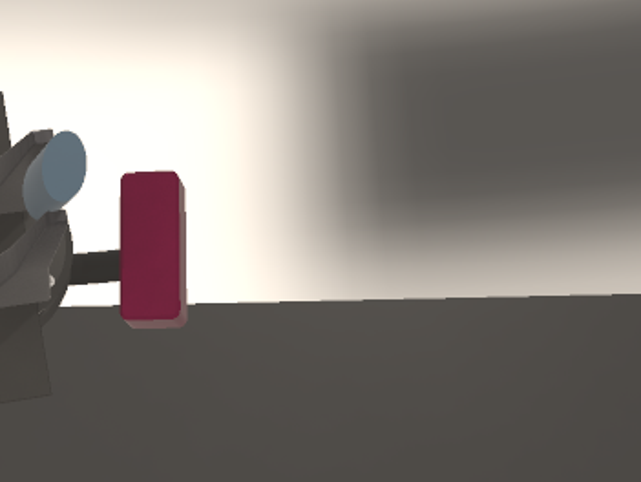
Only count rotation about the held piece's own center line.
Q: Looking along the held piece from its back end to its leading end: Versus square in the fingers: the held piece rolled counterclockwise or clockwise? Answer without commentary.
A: Counterclockwise

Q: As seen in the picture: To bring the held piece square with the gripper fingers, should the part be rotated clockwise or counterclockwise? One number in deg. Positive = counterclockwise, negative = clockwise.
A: +15.3

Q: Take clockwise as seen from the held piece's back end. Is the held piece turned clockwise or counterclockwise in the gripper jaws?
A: Counterclockwise

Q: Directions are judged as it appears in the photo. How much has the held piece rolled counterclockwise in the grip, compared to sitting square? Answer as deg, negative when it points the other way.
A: -15.3
